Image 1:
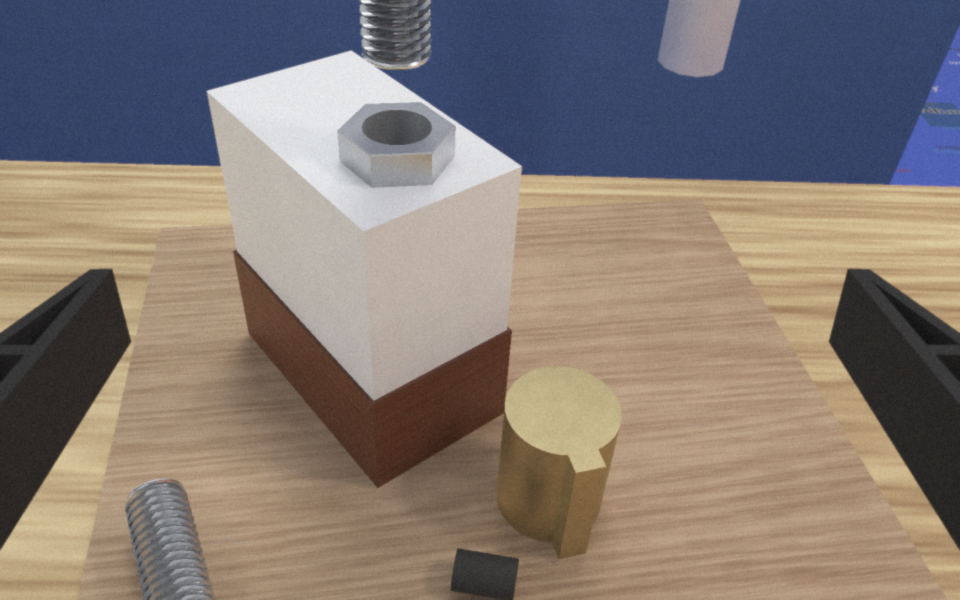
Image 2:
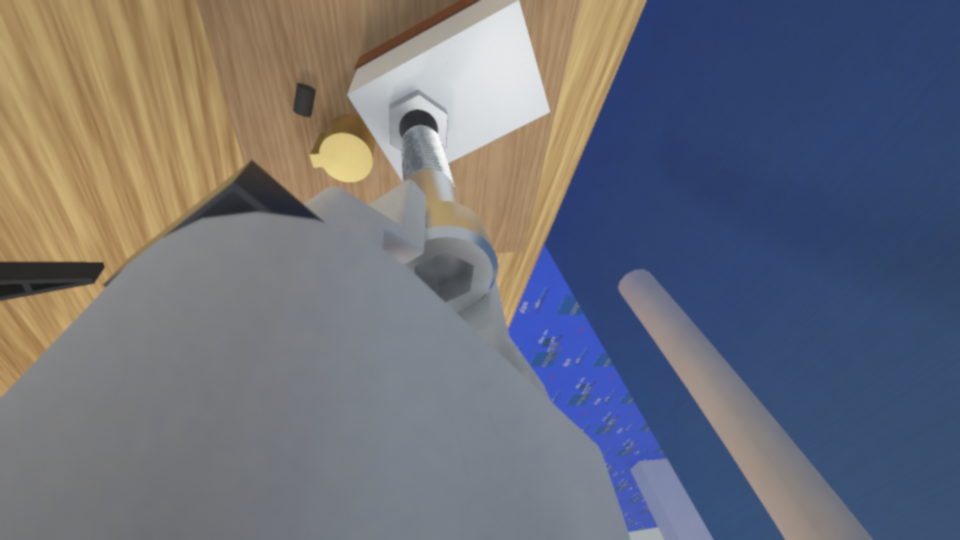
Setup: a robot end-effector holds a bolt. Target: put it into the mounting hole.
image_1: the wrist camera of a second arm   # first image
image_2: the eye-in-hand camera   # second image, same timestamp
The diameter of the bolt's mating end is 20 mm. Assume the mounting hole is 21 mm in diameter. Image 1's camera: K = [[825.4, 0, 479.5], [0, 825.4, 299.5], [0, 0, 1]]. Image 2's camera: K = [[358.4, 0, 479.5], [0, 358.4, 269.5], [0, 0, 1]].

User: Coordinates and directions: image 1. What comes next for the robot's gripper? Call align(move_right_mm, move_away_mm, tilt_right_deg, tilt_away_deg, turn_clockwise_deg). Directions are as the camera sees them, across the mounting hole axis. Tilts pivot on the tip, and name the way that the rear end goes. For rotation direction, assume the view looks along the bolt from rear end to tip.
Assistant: align(-0.4, 0.0, 0, 0, 0)
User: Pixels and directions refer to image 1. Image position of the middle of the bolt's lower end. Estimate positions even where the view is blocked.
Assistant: (396, 55)
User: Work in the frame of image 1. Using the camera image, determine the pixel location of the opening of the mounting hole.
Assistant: (397, 126)
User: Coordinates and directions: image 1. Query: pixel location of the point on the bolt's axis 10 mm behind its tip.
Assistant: (395, 20)
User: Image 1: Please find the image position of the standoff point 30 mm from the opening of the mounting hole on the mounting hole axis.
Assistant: (394, 30)
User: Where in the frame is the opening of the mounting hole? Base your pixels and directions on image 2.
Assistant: (418, 129)
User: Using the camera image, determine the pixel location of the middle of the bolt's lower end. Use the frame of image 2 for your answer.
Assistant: (421, 145)
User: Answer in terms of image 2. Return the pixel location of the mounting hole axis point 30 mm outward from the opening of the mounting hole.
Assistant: (422, 150)
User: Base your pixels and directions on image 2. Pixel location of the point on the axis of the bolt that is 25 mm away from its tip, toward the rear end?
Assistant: (424, 165)
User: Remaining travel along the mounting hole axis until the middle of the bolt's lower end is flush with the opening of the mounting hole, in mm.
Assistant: 23 mm
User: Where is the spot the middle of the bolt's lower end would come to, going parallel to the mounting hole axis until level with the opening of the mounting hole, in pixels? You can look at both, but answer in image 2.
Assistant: (418, 130)
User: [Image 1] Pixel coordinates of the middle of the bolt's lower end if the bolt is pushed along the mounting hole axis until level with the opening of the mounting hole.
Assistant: (398, 126)
